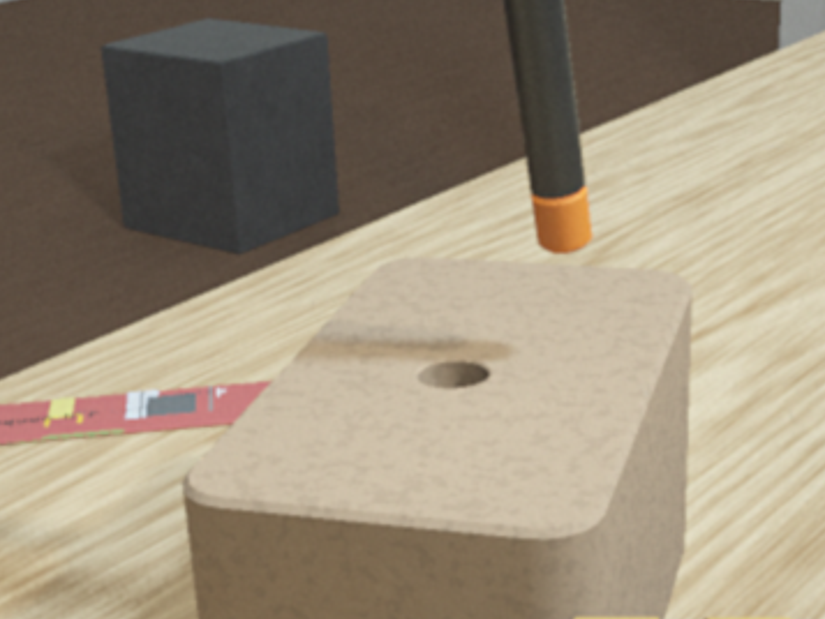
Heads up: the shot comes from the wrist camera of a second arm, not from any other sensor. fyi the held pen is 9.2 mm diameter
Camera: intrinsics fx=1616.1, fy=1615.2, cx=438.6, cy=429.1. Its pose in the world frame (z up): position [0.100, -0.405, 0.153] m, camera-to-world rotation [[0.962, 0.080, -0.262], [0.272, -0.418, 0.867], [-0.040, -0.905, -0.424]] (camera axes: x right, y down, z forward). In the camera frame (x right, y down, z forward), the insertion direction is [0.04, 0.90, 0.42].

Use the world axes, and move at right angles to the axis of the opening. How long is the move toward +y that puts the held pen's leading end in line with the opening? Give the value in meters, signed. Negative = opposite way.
-0.0098
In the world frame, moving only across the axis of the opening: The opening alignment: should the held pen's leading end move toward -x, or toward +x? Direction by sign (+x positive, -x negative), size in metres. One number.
-0.0172
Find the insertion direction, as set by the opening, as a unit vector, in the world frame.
[0.00, 0.00, -1.00]
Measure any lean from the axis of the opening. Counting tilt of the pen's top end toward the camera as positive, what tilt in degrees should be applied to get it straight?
-7.4°
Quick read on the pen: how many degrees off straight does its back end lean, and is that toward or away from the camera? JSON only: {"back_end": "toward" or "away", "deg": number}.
{"back_end": "toward", "deg": 7.4}
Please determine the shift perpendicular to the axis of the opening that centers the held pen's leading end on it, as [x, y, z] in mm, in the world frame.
[-17.2, -9.8, 0.0]
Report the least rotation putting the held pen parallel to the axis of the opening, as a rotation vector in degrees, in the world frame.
[-9, 5, 0]
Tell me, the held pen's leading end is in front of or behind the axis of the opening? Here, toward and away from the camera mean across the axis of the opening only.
behind
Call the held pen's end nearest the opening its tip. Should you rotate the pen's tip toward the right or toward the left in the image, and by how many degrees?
Toward the left, 6.7°
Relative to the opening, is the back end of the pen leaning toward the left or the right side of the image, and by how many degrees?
Toward the left side, 6.7 degrees
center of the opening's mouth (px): (453, 373)
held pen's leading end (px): (565, 244)
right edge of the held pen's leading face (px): (587, 241)
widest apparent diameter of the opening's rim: 72 px
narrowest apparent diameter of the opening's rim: 28 px
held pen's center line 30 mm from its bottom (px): (542, 70)
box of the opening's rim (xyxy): [417, 359, 489, 388]
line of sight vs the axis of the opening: 66.9 degrees
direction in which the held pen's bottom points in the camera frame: [0.16, 0.83, 0.53]
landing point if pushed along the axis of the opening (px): (566, 358)
